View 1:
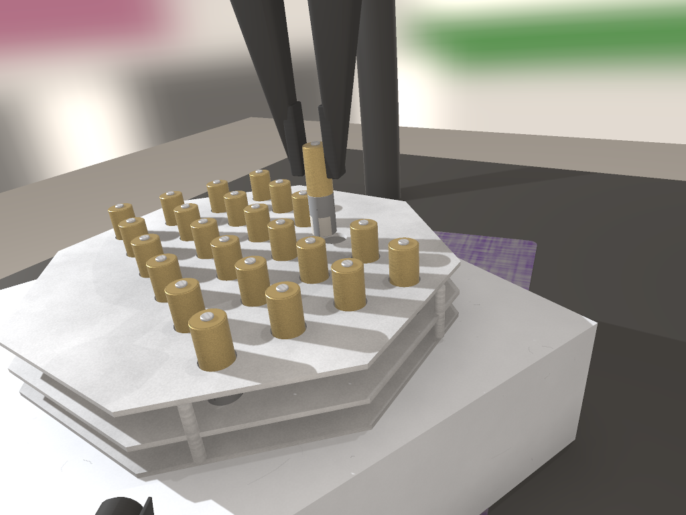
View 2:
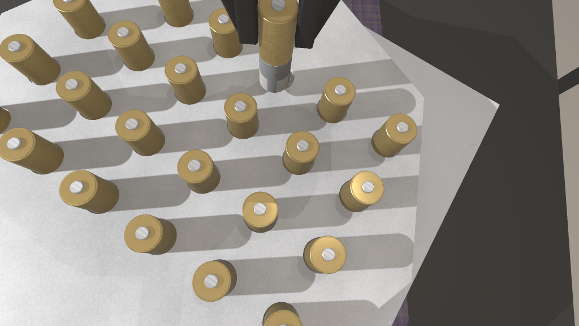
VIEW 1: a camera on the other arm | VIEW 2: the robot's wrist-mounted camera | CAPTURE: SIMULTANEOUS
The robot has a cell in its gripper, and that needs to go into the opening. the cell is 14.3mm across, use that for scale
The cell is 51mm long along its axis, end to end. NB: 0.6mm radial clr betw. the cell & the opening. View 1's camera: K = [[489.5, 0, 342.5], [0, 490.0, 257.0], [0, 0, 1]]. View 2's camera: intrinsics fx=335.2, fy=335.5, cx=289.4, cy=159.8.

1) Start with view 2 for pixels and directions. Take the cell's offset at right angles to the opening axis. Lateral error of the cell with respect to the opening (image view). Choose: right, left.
Left

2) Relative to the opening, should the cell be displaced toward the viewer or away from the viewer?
Away from the viewer

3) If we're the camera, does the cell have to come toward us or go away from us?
away from us
